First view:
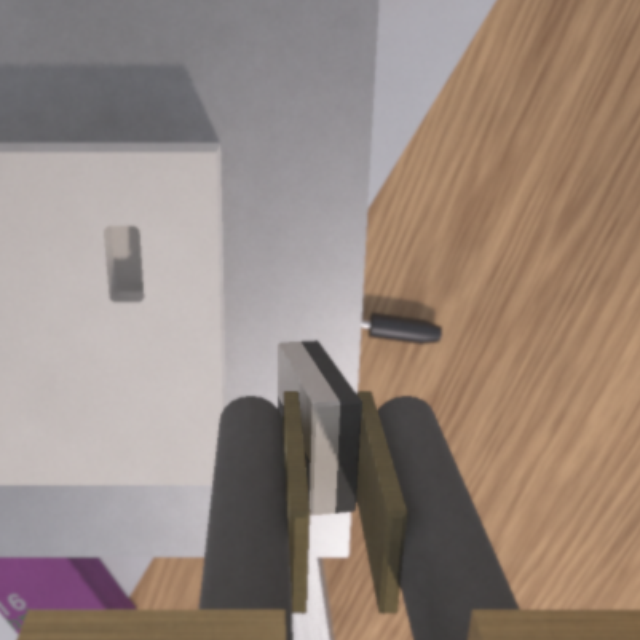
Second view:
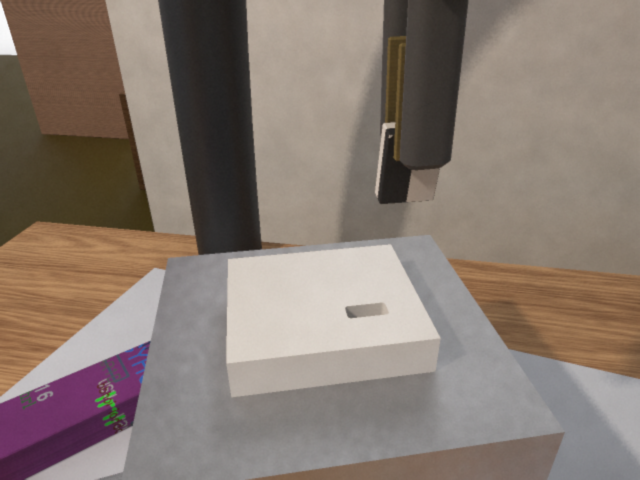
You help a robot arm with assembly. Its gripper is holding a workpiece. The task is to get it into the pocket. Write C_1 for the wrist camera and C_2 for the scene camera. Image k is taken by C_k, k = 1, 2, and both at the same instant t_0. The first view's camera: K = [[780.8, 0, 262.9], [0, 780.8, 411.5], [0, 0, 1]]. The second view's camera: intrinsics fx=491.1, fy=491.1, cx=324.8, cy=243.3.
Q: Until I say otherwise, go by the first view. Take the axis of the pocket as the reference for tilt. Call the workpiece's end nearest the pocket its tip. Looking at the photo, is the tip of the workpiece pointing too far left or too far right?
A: It's pointing too far left.
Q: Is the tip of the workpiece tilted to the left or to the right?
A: The tip is tilted to the left.
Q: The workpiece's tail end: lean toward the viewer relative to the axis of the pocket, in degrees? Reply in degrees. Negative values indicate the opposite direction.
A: +3.2
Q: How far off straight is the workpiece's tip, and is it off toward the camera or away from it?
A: 3.2°, away from the camera
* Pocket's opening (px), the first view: (124, 265)
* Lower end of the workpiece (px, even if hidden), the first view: (297, 390)
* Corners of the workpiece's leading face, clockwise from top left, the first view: (280, 344), (316, 341), (313, 434), (279, 437)
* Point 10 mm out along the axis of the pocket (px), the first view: (116, 276)
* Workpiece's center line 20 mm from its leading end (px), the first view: (331, 453)
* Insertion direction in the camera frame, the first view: [0.00, -0.43, 0.90]
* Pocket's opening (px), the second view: (366, 310)
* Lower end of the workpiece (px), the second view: (403, 196)
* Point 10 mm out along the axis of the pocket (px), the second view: (367, 291)
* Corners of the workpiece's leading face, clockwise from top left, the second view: (376, 193), (426, 189), (431, 200), (380, 204)
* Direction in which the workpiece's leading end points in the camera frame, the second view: [-0.03, 0.75, 0.66]
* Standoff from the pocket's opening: 70.8 mm
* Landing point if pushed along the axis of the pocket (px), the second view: (388, 374)
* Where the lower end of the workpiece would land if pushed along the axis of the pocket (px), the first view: (285, 267)
